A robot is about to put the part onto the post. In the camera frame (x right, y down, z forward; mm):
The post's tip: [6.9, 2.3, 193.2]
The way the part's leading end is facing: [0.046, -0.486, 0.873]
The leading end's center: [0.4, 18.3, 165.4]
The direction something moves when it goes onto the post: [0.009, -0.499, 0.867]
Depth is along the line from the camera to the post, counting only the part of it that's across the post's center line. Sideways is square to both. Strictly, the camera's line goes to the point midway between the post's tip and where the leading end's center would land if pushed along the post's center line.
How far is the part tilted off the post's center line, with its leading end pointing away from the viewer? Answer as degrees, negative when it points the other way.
1
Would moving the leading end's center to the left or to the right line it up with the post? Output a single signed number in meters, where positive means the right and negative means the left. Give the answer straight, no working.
0.006
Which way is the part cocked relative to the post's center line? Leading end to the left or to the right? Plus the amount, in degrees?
2° right
